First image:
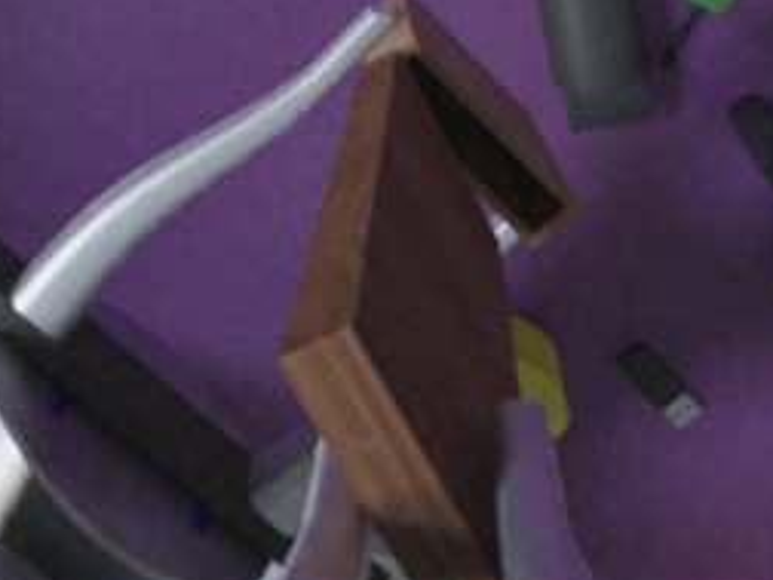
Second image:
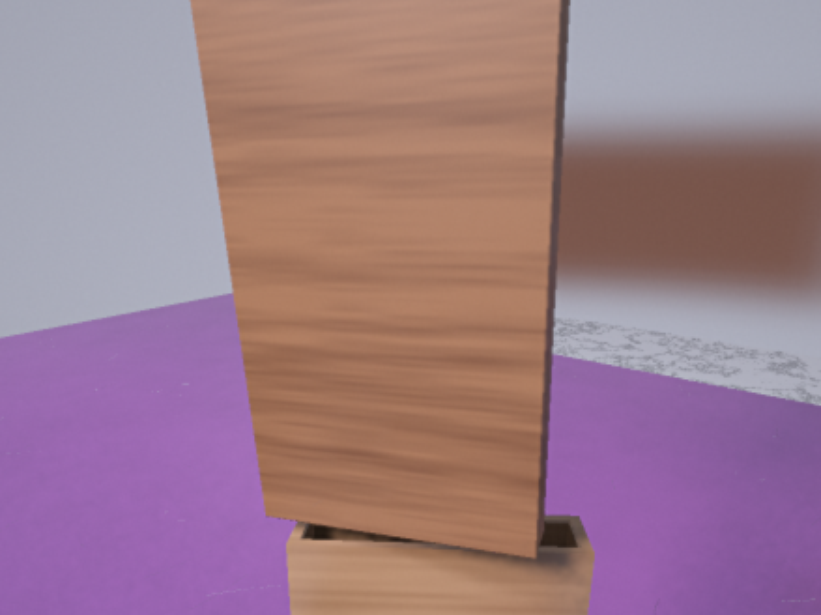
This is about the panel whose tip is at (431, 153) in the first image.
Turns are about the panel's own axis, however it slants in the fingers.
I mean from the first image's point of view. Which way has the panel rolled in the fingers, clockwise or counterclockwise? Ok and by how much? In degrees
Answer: 27.2° counterclockwise
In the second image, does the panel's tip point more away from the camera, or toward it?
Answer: Away
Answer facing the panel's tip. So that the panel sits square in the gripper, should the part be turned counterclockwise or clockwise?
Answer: Counterclockwise
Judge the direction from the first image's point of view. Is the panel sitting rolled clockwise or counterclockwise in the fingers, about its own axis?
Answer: Counterclockwise
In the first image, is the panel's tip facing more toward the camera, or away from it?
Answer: Away
